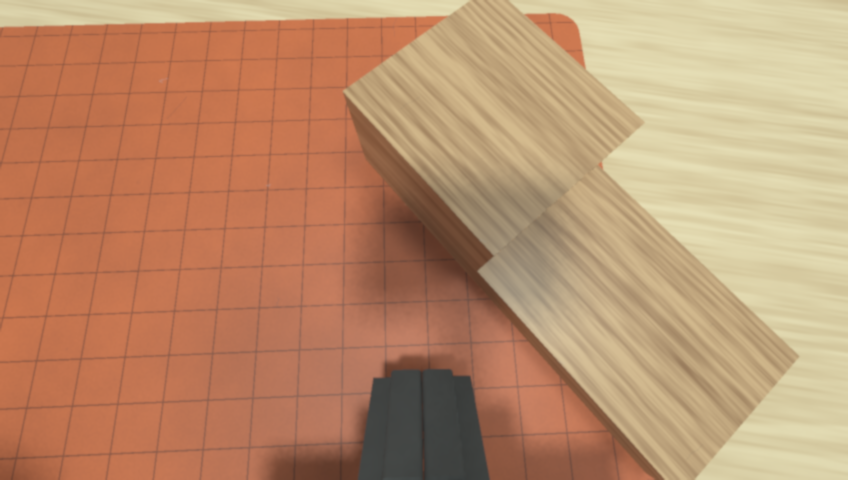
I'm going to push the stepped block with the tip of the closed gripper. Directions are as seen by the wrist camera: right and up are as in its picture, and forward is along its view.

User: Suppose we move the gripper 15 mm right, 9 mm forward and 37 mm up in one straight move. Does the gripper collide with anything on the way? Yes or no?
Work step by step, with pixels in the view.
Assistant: Path of the gripper's tip: (422, 390) to (464, 272)
Height above the table: 10 mm to 10 mm
After 28 mm, a finger hits the stepped block at (496, 292).
Answer: Yes
